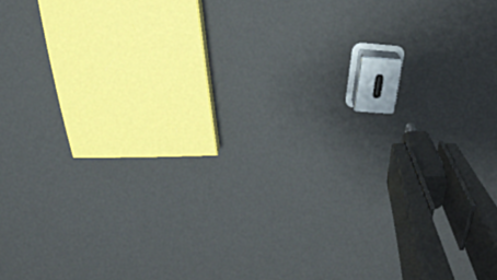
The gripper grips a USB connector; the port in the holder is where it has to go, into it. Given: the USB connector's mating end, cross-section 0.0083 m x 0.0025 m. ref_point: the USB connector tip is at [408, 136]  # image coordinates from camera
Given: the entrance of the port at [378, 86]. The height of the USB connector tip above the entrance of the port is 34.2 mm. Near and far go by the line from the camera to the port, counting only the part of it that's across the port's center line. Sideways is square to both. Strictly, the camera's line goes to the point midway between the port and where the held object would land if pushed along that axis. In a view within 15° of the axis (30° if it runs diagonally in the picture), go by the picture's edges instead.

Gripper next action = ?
Turn the USB connector 3.3 degrees clockwise, as seen from its back end. Move the USB connector 2.9 mm left and 1.9 mm toward the camera. Then slide it straight in.

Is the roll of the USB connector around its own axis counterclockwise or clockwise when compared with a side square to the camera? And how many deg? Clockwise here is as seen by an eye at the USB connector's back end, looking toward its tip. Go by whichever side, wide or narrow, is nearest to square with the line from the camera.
Clockwise, 27.0 degrees
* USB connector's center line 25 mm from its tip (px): [428, 184]
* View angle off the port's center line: 24.3 degrees
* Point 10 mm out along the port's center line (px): [382, 98]
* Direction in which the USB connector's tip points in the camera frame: [0.08, -0.31, 0.95]
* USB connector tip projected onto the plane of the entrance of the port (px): [388, 87]
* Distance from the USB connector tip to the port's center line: 3.5 mm
